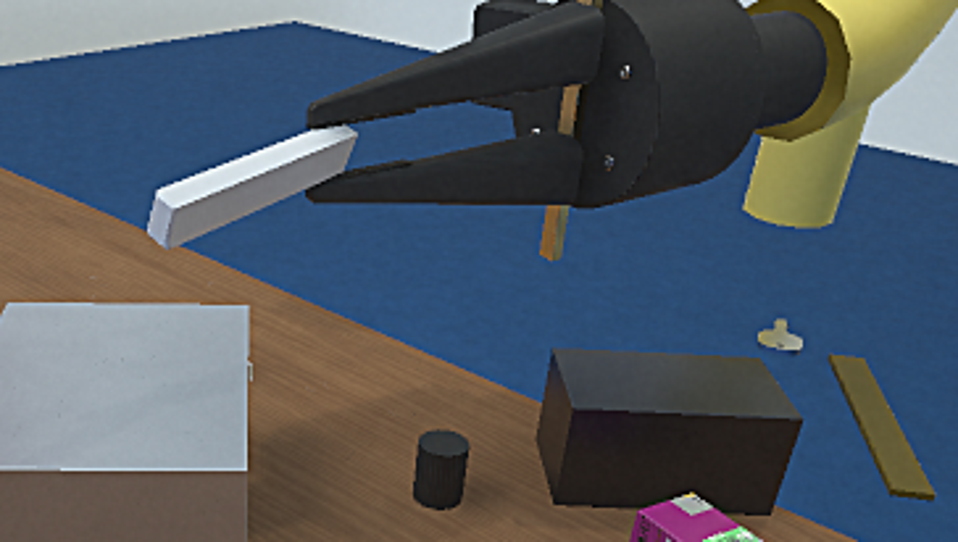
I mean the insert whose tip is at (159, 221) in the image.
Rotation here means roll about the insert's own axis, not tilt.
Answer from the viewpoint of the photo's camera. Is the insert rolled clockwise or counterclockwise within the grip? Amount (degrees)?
22° clockwise
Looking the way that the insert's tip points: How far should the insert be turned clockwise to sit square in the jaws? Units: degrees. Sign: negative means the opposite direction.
22
